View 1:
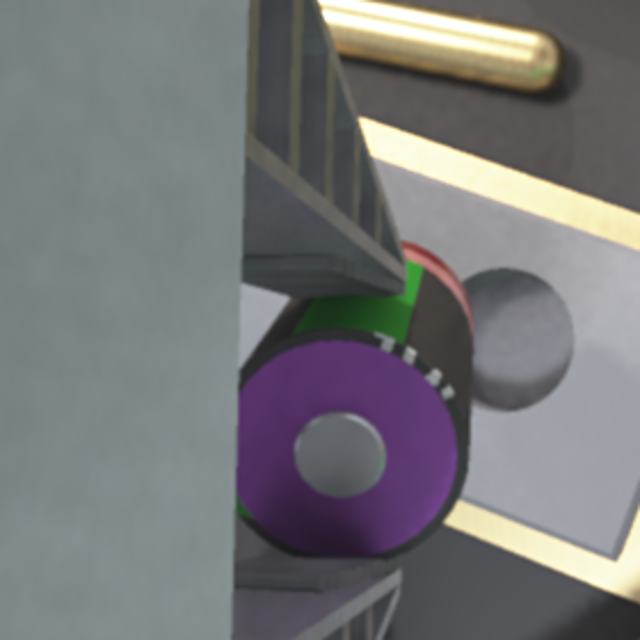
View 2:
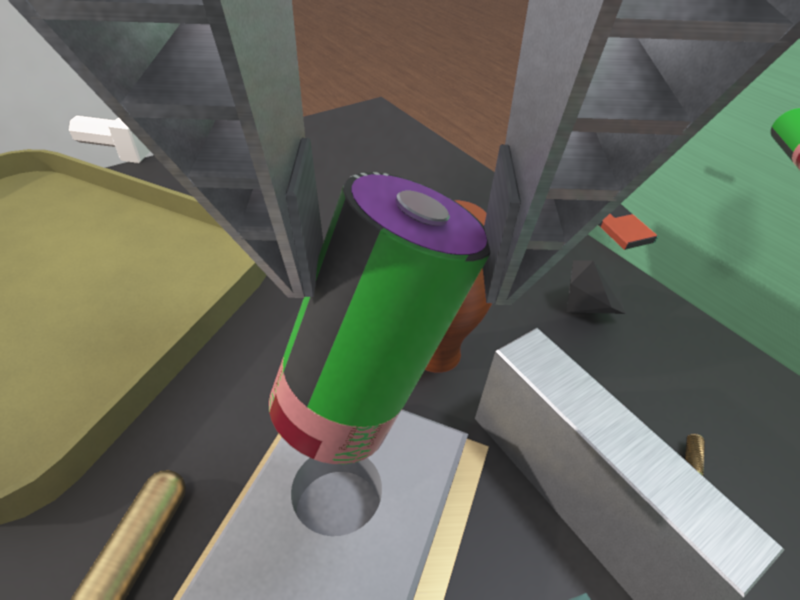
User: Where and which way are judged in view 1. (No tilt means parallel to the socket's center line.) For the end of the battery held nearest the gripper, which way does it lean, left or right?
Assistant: right
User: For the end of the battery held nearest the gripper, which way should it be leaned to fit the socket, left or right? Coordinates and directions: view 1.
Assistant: left
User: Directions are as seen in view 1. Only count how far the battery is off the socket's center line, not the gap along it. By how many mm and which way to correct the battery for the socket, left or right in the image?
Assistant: 7.4 mm right
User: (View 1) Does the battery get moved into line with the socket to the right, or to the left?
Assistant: right
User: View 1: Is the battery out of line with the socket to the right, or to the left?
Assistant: left
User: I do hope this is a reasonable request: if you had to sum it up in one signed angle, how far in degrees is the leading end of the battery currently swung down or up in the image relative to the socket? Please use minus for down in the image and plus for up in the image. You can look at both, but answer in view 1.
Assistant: +18°
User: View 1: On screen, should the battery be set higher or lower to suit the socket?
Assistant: higher
